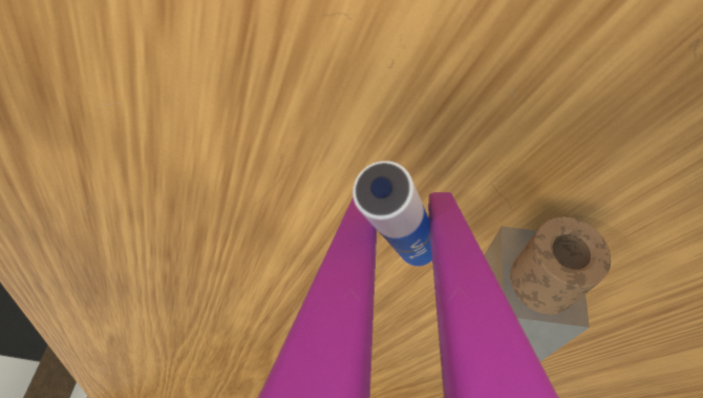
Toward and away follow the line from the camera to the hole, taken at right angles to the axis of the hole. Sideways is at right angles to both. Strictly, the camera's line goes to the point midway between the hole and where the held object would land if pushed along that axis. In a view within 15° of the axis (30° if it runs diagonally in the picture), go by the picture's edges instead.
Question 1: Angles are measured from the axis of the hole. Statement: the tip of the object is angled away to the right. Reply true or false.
true

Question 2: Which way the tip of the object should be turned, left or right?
It should be turned to the left.

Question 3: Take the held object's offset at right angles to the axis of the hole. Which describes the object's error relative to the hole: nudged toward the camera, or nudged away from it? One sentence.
It's nudged toward the camera.

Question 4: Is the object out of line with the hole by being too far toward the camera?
Yes

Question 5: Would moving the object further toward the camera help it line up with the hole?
No

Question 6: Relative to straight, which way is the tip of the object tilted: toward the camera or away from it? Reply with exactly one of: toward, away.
away

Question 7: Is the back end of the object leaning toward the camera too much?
Yes

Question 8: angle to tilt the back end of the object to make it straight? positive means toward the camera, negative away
-21.6°

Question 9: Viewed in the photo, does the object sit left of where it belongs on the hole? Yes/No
Yes

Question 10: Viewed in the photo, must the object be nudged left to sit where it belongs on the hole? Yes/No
No

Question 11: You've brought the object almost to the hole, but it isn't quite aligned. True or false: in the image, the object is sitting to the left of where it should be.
True
